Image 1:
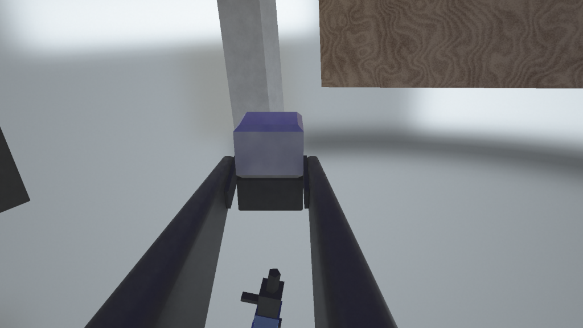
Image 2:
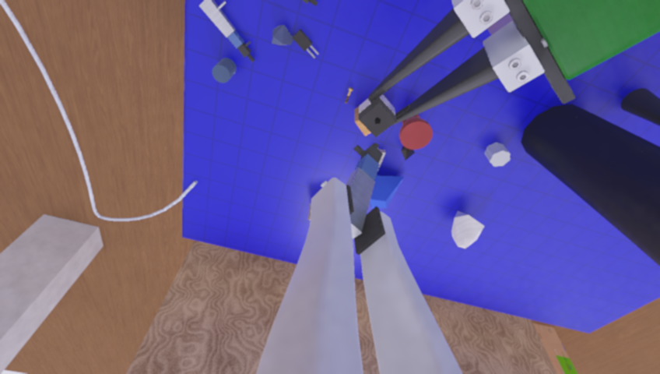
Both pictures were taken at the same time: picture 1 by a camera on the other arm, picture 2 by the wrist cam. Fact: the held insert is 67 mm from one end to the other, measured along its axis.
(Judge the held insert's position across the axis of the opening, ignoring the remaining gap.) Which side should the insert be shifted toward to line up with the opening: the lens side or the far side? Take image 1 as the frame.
the lens side
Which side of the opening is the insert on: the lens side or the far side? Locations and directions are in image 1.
the far side
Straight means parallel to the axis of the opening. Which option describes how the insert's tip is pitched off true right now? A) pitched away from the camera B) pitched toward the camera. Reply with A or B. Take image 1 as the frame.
B
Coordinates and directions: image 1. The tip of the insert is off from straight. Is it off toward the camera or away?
toward
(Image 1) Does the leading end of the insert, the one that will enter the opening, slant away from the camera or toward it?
toward
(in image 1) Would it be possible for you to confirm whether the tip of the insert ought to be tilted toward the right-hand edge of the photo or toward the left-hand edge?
It ought to be tilted toward the left-hand edge.
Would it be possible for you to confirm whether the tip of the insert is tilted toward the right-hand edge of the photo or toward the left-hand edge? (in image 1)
It is tilted toward the right-hand edge.
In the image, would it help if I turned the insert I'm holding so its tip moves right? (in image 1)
No
